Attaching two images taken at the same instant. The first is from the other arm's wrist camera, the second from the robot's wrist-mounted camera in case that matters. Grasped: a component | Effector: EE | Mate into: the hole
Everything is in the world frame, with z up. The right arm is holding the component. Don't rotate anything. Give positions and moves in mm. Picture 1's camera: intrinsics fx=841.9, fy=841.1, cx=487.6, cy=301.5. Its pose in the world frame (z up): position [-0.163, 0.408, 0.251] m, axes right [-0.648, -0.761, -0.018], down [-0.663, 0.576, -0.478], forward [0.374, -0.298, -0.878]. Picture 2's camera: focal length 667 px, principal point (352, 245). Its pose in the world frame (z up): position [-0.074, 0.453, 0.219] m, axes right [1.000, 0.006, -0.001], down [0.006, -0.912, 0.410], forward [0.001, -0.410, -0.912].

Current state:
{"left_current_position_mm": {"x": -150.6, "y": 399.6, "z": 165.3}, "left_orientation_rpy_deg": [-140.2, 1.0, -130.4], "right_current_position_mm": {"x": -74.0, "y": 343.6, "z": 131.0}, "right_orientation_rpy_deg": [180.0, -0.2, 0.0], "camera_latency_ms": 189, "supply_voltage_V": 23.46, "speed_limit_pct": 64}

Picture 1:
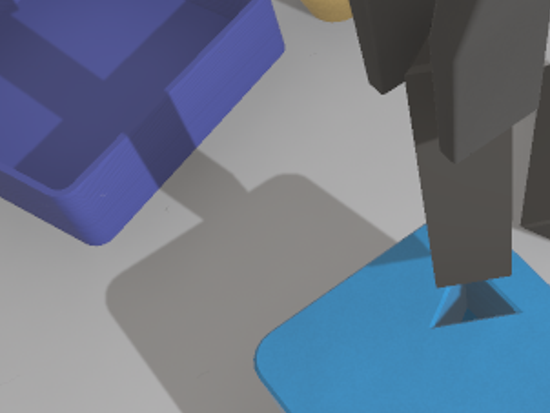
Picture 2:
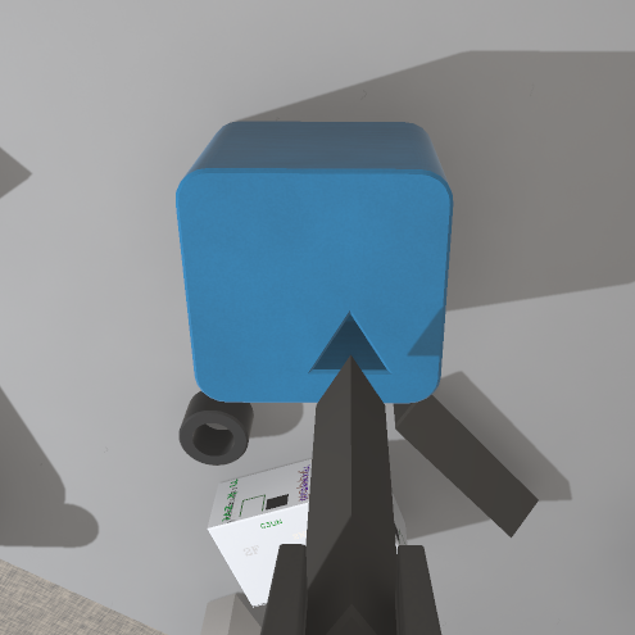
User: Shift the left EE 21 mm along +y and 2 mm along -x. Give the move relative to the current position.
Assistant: {"x": -2.0, "y": 21.0, "z": 0.0}

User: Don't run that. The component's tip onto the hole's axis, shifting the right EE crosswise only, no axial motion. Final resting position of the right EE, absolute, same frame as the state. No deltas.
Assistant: {"x": -74.2, "y": 344.3, "z": 131.0}
